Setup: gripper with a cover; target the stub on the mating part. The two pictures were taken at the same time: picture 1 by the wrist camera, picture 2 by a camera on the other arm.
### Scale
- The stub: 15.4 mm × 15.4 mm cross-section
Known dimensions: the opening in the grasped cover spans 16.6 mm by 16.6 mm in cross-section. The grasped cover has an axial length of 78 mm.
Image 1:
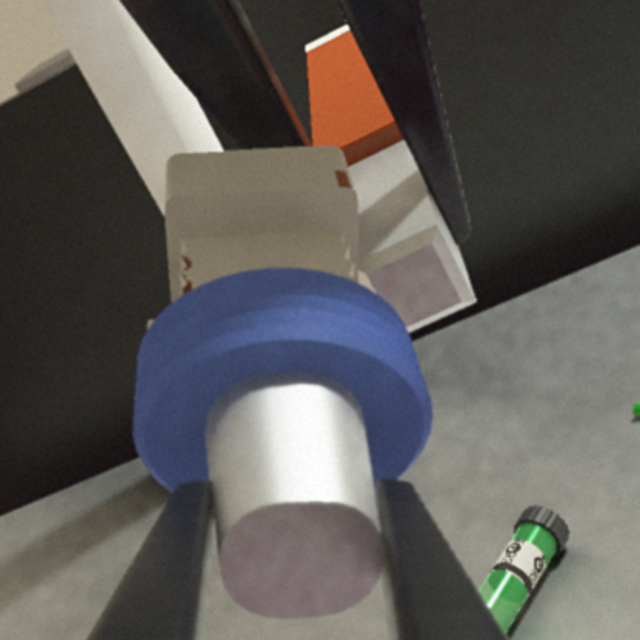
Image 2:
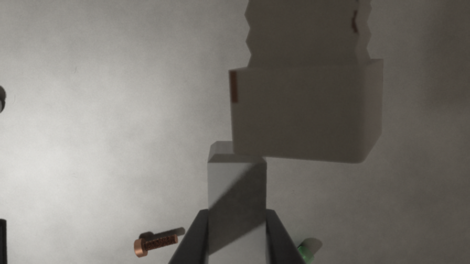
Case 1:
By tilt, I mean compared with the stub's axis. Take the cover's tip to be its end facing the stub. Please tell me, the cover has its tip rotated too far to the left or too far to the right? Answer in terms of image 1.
Too far to the left.

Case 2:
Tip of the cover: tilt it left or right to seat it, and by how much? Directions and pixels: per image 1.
Right by 4°

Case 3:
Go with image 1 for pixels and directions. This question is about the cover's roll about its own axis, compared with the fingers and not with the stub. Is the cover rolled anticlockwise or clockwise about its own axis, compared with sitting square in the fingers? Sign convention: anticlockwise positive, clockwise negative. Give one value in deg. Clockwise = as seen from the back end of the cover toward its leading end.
1

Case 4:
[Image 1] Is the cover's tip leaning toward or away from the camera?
It's leaning toward the camera.

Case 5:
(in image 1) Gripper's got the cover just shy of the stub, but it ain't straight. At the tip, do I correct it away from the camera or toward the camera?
Away

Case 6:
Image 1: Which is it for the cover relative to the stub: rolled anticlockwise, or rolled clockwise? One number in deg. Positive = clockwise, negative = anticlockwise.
26

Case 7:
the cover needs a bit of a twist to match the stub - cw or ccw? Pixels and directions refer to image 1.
ccw

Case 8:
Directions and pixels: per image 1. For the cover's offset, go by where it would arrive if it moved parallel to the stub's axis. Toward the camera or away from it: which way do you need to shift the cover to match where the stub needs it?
Away
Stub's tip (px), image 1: [414, 288]
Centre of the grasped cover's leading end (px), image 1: [257, 230]
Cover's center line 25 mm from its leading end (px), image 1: [267, 305]
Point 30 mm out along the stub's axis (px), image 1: [434, 378]
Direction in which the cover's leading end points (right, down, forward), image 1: [-0.06, -0.45, 0.89]
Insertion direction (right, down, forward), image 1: [0.02, -0.42, 0.91]
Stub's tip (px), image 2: [237, 146]
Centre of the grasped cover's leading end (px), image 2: [310, 143]
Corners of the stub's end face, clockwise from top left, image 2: [216, 140], [257, 140], [259, 153], [214, 153]
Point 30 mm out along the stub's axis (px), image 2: [236, 34]
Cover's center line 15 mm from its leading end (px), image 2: [309, 73]
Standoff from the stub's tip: 0.8 cm
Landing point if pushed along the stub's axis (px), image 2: [309, 178]
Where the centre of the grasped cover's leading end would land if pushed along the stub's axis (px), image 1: [258, 211]

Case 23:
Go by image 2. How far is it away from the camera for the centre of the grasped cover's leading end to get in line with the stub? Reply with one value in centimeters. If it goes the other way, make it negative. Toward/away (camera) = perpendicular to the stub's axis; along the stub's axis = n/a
2.2
